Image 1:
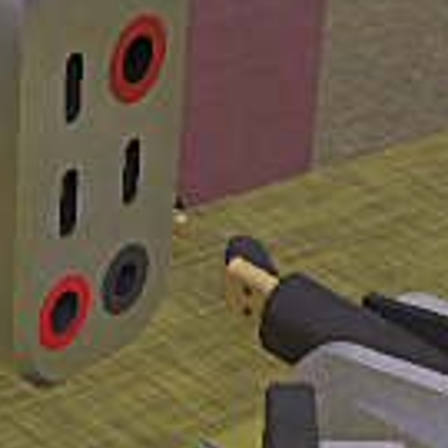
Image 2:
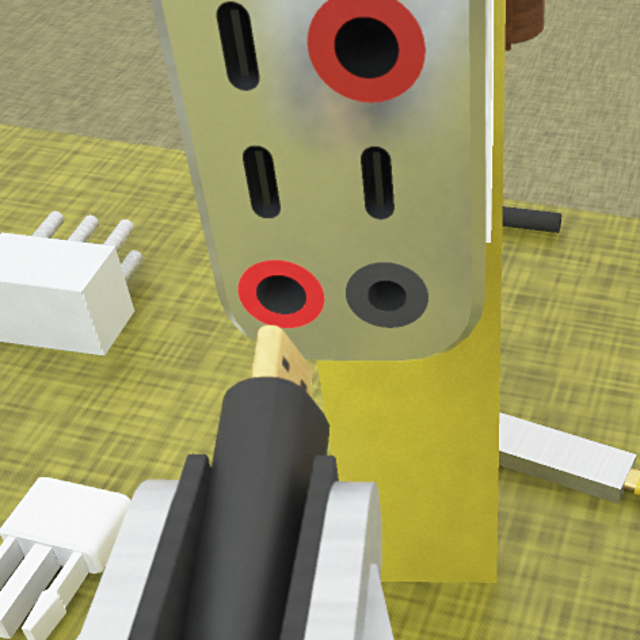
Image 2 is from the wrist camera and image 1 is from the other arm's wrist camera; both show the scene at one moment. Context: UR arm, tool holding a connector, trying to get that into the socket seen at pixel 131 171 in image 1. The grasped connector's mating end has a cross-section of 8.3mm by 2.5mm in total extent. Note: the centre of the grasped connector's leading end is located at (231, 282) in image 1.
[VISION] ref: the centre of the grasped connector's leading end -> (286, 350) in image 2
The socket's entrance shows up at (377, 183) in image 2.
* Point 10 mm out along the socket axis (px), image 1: (195, 196)
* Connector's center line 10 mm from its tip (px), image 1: (299, 321)
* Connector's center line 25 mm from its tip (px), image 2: (253, 588)
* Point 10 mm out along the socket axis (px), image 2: (369, 239)
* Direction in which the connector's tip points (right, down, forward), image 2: [0.00, -0.82, 0.58]
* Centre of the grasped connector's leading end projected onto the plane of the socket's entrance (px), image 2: (314, 223)
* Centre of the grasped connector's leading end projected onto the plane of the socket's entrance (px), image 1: (92, 227)
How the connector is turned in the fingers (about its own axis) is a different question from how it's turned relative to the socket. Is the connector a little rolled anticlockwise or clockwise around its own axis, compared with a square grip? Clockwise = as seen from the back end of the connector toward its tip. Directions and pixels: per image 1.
Anticlockwise
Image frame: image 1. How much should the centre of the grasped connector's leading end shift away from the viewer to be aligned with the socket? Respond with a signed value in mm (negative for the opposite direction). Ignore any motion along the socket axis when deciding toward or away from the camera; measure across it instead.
3.6
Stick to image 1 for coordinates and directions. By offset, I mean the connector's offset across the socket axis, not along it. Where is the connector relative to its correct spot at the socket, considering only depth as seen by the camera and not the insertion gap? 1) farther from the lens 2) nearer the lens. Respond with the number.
2
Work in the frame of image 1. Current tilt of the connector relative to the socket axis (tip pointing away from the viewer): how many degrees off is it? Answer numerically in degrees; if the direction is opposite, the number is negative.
-6
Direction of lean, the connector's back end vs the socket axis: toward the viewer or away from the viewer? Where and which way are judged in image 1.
Away
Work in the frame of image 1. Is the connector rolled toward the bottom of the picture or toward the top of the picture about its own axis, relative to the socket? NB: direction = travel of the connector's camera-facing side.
Down
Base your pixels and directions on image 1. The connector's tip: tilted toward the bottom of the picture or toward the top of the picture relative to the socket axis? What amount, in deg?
Up, 8°
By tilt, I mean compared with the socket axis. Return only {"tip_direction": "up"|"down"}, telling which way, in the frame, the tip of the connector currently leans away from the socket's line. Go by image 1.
{"tip_direction": "up"}
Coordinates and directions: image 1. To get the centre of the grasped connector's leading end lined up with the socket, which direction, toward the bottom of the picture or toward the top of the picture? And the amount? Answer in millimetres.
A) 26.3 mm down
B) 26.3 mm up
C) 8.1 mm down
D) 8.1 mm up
D
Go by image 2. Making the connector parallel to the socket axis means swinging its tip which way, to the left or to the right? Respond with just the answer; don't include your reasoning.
Right
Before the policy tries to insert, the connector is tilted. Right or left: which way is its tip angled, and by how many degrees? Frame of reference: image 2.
Left, 3 degrees
